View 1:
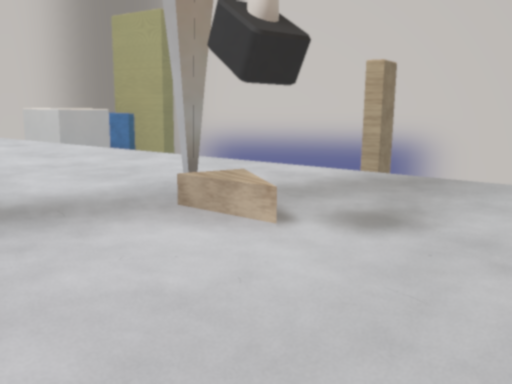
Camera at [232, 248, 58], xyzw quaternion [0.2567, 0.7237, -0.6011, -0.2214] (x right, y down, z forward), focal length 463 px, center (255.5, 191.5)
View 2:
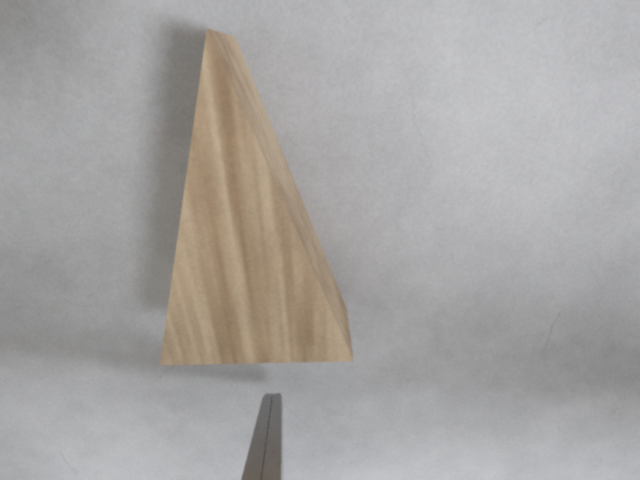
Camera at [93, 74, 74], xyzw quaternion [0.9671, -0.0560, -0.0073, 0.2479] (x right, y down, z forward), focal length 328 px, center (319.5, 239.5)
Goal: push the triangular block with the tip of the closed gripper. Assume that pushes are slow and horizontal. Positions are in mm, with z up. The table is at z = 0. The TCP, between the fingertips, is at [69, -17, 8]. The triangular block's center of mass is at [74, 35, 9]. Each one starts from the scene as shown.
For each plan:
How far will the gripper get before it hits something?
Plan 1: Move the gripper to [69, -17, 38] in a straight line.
All the way
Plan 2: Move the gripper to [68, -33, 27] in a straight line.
All the way
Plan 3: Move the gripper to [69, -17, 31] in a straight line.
All the way
